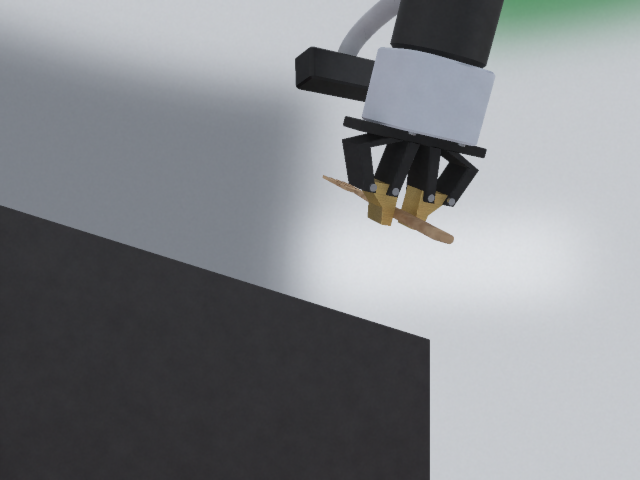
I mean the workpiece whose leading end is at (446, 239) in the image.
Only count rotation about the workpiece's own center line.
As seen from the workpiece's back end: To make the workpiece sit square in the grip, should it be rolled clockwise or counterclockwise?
clockwise
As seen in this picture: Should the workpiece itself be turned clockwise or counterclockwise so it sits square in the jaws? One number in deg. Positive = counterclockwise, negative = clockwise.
6
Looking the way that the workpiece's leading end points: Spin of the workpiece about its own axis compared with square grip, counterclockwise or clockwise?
counterclockwise
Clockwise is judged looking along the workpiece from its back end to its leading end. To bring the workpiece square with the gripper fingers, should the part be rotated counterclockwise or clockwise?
clockwise
